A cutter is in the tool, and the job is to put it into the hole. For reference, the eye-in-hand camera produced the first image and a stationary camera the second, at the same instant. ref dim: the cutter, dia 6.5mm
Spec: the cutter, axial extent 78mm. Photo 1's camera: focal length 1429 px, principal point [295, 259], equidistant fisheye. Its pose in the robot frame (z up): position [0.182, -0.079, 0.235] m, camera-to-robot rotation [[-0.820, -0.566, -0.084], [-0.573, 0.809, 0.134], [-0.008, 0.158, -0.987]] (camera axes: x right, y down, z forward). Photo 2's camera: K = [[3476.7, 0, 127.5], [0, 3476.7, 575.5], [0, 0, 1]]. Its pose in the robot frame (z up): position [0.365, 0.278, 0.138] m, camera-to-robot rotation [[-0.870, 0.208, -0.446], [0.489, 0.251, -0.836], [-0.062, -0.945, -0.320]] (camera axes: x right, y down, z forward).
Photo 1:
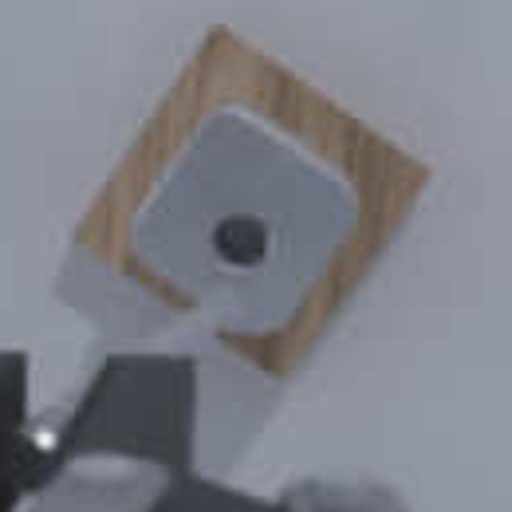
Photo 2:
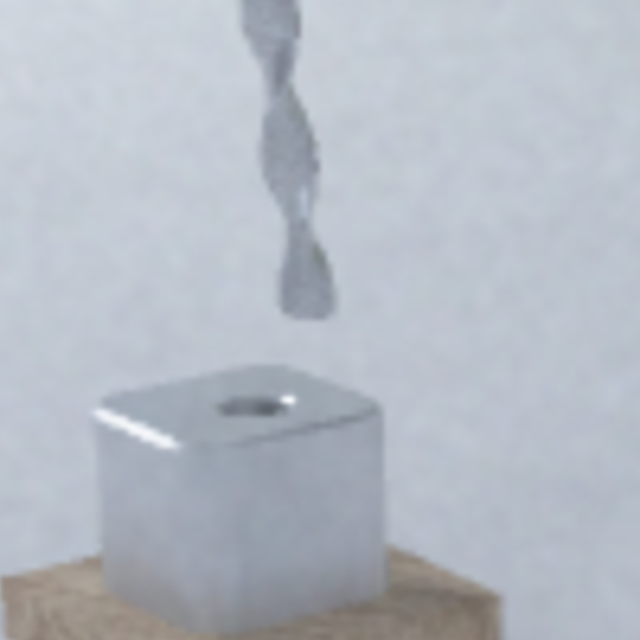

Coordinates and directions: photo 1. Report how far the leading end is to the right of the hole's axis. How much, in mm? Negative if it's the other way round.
-1.2
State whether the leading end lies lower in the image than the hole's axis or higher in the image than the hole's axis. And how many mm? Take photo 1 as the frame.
7.6 mm lower
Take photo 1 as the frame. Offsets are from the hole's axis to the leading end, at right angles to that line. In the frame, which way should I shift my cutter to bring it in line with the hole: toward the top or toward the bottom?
top
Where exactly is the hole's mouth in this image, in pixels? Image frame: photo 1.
[240, 241]
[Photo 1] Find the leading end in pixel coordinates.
[228, 307]
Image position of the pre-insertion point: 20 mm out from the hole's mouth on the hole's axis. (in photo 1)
[233, 263]
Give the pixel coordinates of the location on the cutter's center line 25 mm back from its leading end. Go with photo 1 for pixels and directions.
[182, 344]
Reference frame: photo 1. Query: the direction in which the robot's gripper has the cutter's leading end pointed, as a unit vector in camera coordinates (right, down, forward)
[0.18, -0.14, 0.97]
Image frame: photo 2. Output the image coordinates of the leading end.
[309, 313]
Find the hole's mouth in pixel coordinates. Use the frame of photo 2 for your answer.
[255, 405]
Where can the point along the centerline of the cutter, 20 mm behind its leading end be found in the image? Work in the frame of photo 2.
[286, 145]
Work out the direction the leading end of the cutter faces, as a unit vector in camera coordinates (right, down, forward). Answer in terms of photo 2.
[0.15, 0.88, 0.46]
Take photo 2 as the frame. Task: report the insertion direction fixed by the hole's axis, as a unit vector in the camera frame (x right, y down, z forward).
[0.06, 0.95, 0.32]
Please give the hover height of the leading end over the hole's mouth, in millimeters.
11.4
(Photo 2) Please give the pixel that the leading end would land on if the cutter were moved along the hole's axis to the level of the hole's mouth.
[313, 413]
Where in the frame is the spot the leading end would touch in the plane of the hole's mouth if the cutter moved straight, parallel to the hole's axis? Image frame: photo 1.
[233, 293]
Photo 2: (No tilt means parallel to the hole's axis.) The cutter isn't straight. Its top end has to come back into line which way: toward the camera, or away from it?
away
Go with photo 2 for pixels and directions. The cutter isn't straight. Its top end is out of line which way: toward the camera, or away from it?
toward
